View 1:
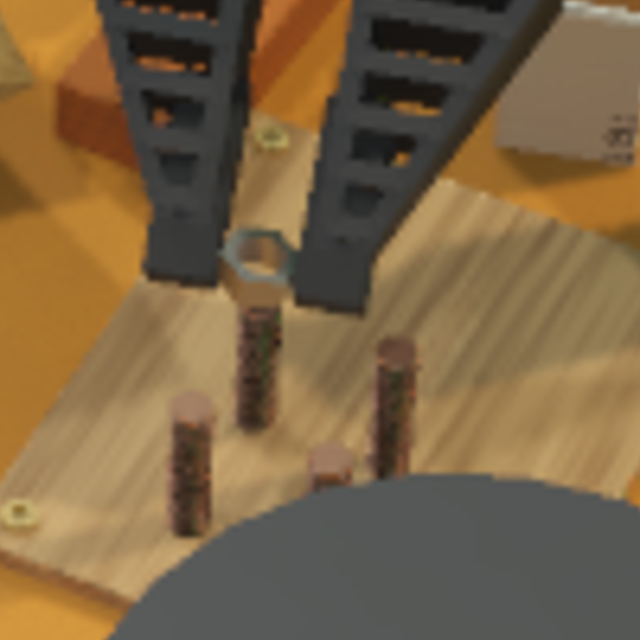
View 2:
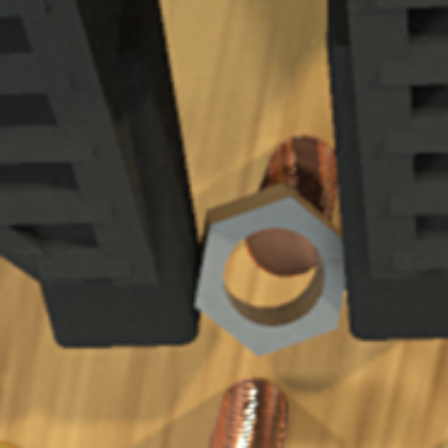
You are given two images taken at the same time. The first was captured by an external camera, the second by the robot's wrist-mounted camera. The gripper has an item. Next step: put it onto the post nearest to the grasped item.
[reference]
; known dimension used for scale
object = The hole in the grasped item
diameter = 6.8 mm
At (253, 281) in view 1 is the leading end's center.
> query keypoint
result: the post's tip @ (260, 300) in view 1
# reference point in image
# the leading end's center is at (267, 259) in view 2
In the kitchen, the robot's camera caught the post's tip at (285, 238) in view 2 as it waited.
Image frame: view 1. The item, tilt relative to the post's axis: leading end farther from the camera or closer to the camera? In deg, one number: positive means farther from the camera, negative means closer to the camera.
1

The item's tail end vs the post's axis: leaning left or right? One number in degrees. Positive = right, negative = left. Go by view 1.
10

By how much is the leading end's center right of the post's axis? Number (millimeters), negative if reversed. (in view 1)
-1

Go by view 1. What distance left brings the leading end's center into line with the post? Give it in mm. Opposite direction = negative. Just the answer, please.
-1
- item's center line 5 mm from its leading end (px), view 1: (261, 255)
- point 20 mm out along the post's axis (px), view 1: (266, 193)
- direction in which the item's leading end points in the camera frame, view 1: [-0.25, 0.58, 0.78]
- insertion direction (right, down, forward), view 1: [-0.08, 0.60, 0.79]
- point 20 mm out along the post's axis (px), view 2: (263, 320)
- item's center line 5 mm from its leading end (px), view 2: (274, 277)
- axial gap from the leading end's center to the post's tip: 4 mm
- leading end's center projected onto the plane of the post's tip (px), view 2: (271, 245)
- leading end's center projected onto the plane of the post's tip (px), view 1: (252, 301)

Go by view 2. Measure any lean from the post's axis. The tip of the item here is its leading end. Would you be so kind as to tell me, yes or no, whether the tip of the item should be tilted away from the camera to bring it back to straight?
No

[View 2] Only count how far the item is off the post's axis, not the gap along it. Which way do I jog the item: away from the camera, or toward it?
toward

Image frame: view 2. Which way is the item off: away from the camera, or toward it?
away
